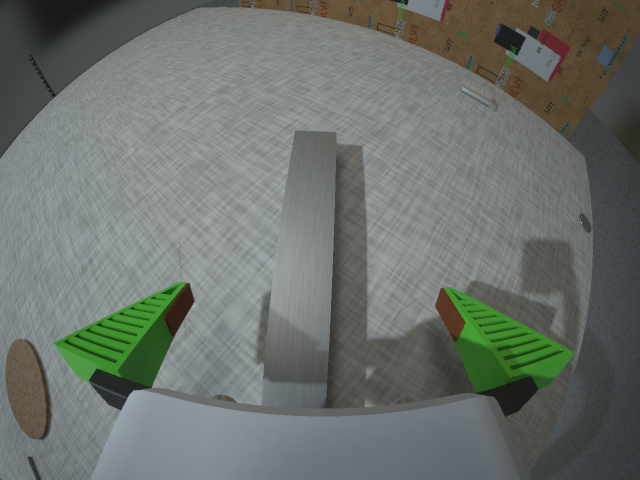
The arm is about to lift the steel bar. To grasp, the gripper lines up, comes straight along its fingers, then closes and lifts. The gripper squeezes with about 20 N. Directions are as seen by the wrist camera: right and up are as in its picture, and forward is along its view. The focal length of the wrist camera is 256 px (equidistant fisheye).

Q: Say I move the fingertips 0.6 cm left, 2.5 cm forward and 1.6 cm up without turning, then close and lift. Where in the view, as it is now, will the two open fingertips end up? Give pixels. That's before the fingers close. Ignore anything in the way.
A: (204, 251) and (407, 255)

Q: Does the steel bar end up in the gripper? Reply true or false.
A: true

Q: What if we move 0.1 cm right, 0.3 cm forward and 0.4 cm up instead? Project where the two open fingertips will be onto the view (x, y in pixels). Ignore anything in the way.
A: (197, 281) and (438, 285)

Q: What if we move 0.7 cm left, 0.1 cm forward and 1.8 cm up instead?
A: (177, 250) and (422, 255)

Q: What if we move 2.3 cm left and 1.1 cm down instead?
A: (153, 311) and (385, 325)
